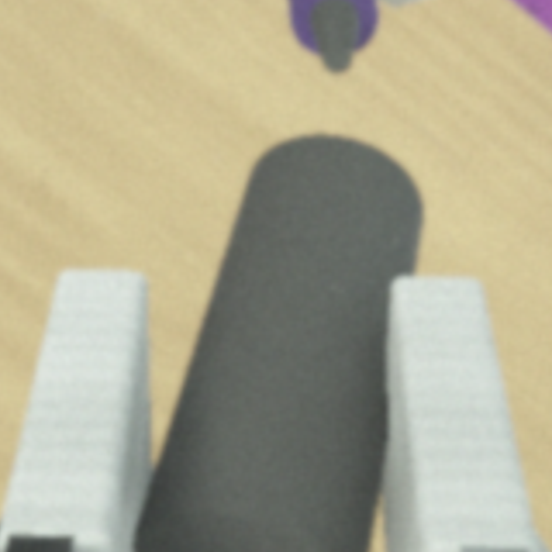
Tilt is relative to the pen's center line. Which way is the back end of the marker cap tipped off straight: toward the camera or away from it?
The back end is tipped away from the camera.
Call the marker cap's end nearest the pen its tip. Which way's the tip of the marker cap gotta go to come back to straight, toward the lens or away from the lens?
Away
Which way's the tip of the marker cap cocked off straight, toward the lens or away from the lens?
Toward
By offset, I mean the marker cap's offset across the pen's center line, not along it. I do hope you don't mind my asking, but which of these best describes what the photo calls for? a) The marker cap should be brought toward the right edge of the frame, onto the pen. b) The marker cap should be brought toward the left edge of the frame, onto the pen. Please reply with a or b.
a
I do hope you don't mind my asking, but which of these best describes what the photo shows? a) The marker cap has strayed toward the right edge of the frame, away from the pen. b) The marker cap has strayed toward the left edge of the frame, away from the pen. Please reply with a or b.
b
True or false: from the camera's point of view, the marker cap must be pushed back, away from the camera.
False
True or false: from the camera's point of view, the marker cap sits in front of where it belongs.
False
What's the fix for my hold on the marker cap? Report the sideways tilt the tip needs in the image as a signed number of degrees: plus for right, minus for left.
-11.8°
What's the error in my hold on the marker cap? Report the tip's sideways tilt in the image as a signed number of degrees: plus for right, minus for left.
11.8°
